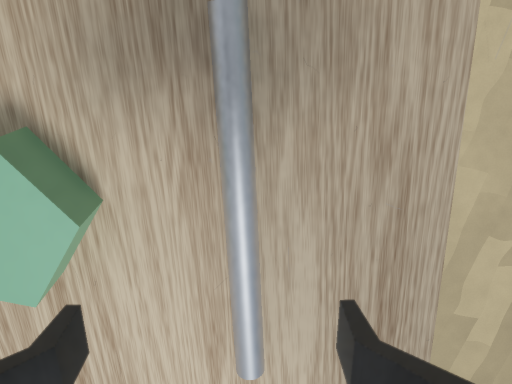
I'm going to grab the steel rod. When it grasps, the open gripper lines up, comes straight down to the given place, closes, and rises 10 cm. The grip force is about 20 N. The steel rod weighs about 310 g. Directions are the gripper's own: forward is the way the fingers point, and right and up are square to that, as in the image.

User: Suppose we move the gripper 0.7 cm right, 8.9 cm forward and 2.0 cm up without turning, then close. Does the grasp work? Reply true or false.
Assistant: true

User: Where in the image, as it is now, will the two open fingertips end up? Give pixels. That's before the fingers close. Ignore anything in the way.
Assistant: [165, 164] and [315, 163]

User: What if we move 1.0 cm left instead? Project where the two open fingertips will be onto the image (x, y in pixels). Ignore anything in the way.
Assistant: [47, 330] and [301, 325]

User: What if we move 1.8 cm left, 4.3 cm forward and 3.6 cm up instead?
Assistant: [62, 161] and [265, 159]
